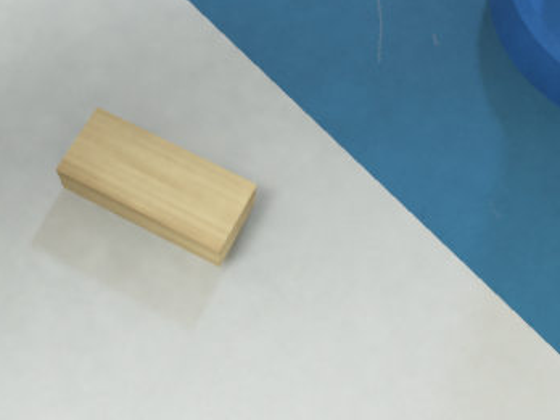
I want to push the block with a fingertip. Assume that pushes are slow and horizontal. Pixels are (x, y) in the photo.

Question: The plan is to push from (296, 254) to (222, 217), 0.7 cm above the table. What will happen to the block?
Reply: It slides along with almost no turn.
